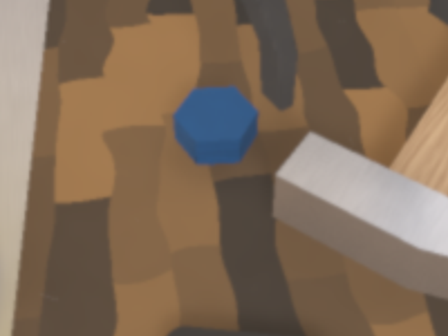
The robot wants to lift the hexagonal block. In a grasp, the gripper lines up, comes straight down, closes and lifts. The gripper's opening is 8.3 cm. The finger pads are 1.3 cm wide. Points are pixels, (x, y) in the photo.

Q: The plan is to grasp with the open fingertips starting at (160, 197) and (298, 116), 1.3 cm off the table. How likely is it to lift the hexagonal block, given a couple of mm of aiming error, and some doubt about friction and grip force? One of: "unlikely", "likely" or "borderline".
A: unlikely
